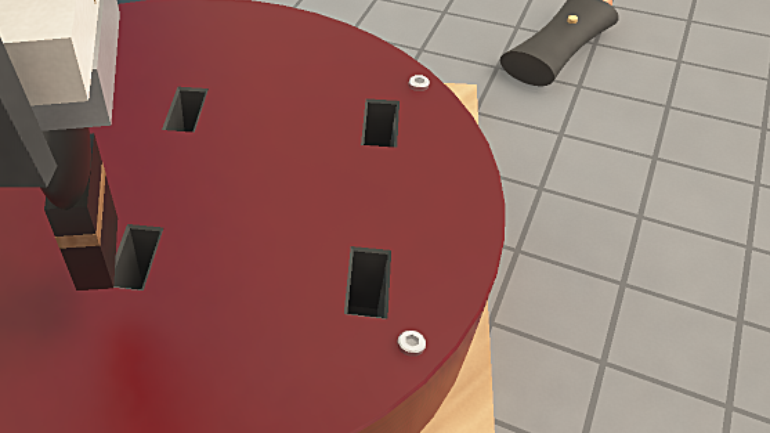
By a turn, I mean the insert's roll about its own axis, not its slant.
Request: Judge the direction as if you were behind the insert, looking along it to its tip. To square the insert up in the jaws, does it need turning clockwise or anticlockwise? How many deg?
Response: clockwise, 13°

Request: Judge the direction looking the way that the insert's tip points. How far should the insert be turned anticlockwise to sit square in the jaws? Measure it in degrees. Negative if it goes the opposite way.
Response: -13

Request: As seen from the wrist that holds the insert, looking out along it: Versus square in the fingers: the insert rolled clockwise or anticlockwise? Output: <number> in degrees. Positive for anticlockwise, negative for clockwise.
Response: 13
